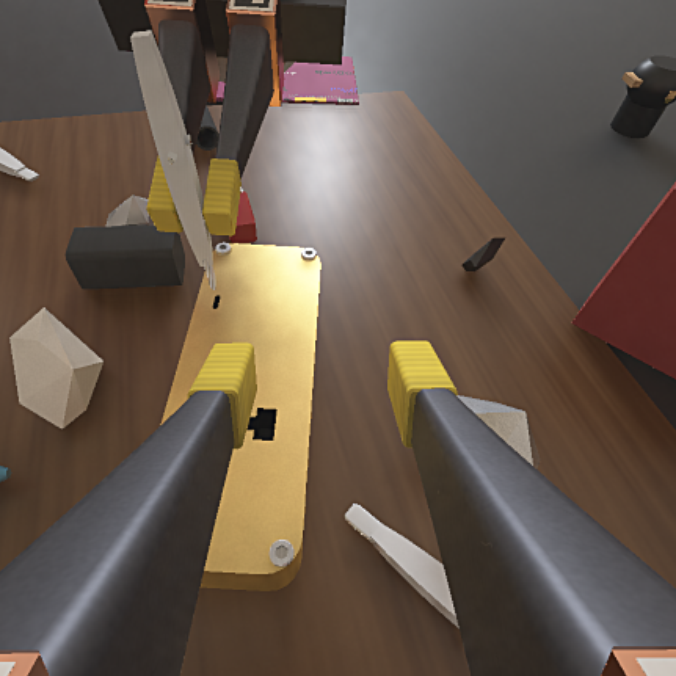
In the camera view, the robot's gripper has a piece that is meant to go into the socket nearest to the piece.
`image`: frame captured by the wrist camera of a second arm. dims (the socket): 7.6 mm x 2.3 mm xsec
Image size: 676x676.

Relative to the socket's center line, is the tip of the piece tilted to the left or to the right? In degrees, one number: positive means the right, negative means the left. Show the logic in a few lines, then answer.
Tip at [214, 285]
50 mm back along its center line: [175, 151]
If it were straight, that would be at [188, 161]
The difference has a component of 10.9 px to the left
At about 3.51 px/mm, that's 10.9 / 3.51 = 3.1 mm
Its rear end leans asin(3.1 / 50) = 4° that way, so its tip points to the right
=> 4
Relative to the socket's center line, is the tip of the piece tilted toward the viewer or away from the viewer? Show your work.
If it were straight, the piece would be seen about 46° from end-on
It's seen about 54° from end-on
Its rear end leans 54 - 46 = 8° away from the viewer, so its tip points toward the viewer
=> toward
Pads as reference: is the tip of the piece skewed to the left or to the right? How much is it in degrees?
right, 6 deg
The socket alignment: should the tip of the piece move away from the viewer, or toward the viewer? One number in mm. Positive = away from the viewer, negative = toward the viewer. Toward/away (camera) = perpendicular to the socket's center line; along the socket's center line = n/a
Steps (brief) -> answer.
Tip at [214, 285], socket at [216, 302]
Gap along the axis ≈ 11.3 mm
Pushed straight in, it lands at [218, 306]
Its miss has a component of 4.3 px toward the viewer
Scale that way ≈ 1.83 px/mm
Offset = 4.3 / 1.83 = 2.3 mm
=> 2.3
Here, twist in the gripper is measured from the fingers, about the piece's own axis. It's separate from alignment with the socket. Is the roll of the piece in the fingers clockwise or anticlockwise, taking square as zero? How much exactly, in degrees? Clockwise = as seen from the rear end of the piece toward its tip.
Unclear from this view: probably between 9 deg clockwise and 19 deg anticlockwise. I'd look again from closer, or from another side.
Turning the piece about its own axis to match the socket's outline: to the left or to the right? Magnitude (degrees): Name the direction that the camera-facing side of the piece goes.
Hard to tell from this view: probably between 26 deg left and 3 deg right. A closer look or another angle would help.
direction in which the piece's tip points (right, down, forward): [0.06, 0.68, 0.73]
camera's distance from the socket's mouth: 18.5 cm
